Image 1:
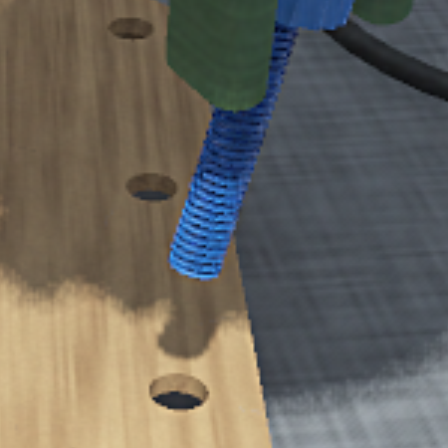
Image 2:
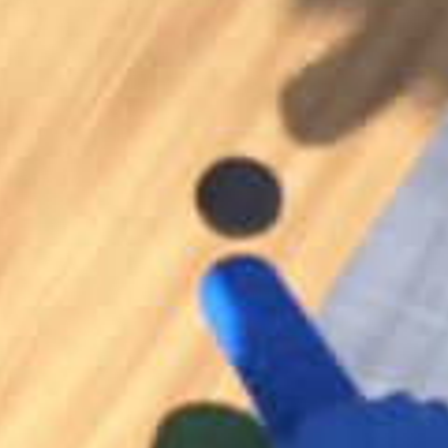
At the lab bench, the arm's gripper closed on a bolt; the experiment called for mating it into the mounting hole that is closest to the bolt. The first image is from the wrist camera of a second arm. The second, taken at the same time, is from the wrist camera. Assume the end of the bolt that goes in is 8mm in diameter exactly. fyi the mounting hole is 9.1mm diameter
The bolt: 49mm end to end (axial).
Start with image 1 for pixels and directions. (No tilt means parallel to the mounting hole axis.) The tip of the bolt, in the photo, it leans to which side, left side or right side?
left
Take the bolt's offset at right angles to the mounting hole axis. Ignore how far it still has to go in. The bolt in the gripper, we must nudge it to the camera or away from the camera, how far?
Away from the camera, 0.8 mm.
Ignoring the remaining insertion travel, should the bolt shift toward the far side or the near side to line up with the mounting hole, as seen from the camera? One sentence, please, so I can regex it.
It should shift toward the far side.
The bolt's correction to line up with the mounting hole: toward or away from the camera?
Away
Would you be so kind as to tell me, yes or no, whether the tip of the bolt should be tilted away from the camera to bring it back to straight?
Yes
